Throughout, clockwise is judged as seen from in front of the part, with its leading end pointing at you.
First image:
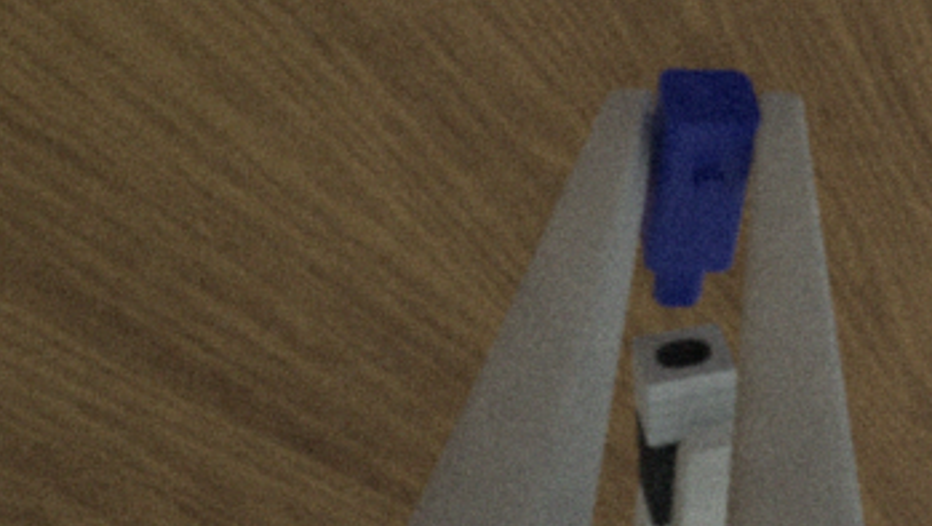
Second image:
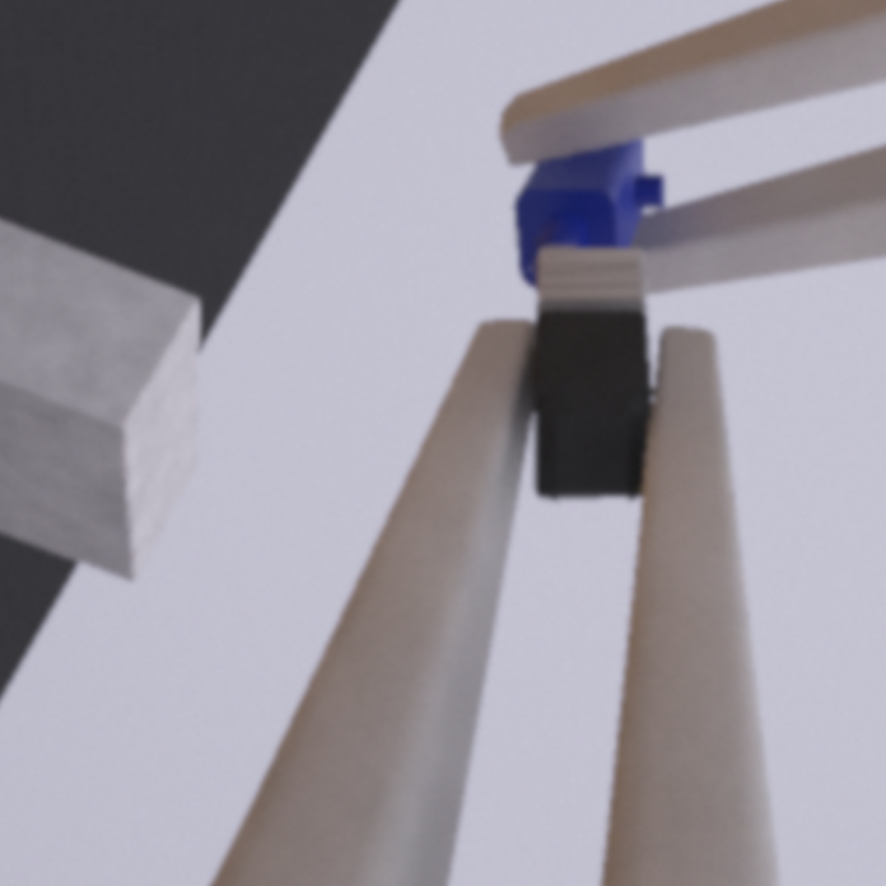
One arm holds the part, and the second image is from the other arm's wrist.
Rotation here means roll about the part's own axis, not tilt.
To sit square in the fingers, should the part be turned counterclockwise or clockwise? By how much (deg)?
Counterclockwise, 12°
